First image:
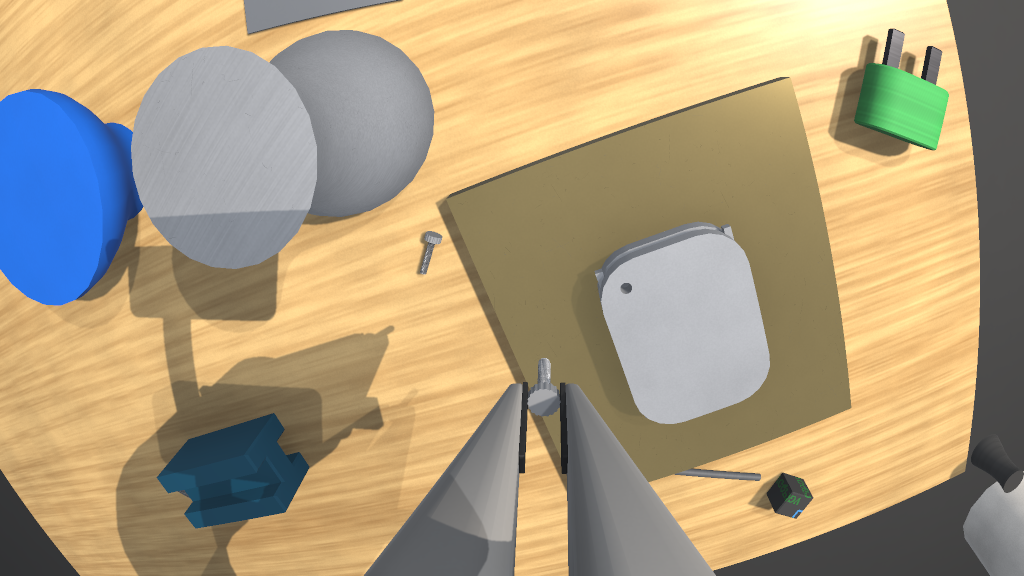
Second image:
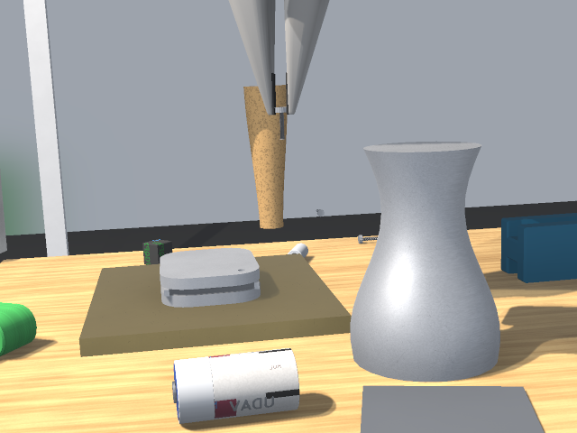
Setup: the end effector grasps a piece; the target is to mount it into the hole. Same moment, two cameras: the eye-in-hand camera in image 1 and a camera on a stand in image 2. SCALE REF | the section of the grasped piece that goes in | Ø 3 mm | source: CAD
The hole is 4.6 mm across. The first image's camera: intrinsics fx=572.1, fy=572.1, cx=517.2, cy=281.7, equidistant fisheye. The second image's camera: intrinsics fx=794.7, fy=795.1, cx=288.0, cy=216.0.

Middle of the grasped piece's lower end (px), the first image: (544, 362)
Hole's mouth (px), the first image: (626, 288)
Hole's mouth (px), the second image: (241, 270)
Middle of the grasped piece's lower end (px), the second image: (282, 139)
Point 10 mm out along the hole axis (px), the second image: (240, 253)
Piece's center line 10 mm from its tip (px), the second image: (281, 121)
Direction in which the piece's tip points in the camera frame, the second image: [0.04, 0.98, 0.17]
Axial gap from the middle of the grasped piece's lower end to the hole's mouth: 78.6 mm
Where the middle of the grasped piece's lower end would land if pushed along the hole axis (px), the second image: (288, 275)
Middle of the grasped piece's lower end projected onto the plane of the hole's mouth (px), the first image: (544, 260)

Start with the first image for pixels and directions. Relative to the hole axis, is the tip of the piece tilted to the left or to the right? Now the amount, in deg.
0°

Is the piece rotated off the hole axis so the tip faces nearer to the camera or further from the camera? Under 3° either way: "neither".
neither

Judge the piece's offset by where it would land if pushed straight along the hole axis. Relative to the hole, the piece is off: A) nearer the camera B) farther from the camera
A

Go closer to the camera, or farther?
Farther.
